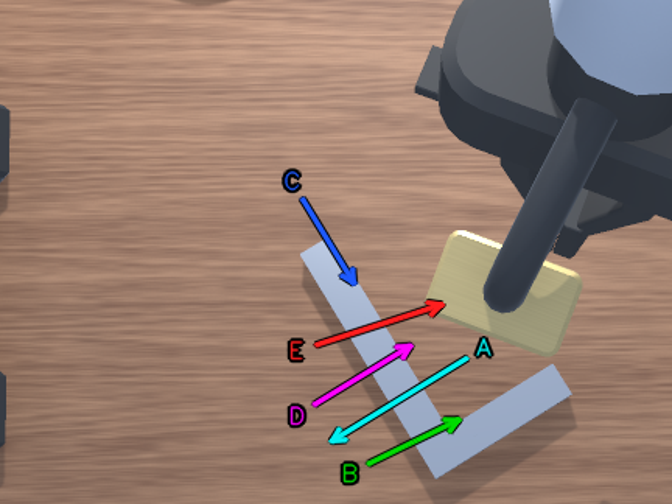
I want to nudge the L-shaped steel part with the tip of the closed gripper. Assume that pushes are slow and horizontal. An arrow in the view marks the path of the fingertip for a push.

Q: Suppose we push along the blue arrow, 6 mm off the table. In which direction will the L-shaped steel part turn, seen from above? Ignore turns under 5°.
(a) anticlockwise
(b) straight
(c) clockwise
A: b
